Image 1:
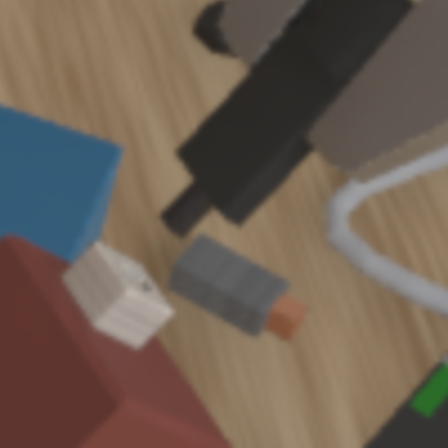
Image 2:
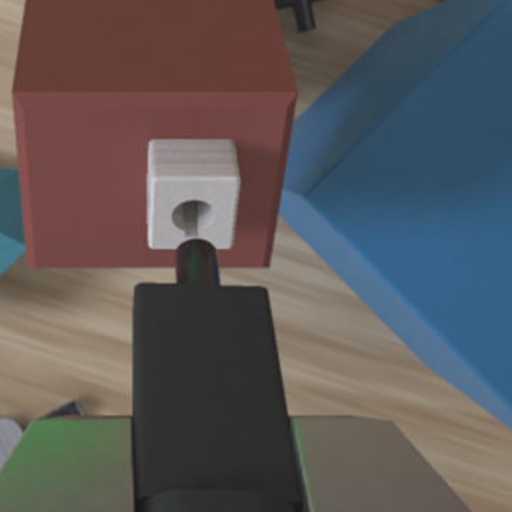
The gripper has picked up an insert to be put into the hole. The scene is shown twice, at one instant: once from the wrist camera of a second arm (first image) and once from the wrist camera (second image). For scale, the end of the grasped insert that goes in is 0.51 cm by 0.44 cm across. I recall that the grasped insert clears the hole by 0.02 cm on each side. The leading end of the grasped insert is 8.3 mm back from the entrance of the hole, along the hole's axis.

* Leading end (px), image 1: (170, 227)
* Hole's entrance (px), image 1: (135, 276)
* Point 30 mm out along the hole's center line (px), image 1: (296, 108)
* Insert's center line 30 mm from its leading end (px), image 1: (333, 55)
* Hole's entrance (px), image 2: (193, 216)
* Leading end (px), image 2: (195, 253)
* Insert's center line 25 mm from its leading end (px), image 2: (213, 471)
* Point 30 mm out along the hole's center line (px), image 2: (217, 457)
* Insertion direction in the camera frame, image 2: [0.00, -0.64, 0.77]
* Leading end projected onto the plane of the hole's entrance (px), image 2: (190, 198)
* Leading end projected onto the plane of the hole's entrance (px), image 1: (126, 272)
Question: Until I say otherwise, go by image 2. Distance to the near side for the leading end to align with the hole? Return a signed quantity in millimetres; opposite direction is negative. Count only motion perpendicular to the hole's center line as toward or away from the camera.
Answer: -2.7
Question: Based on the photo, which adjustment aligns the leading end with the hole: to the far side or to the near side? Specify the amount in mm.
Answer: Far side, 2.7 mm
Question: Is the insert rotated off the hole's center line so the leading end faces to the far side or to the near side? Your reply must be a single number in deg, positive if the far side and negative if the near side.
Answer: +1
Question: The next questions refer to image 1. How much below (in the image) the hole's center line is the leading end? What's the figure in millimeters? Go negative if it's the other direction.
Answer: -1.2
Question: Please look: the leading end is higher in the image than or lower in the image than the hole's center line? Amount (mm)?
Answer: Higher, 1.2 mm
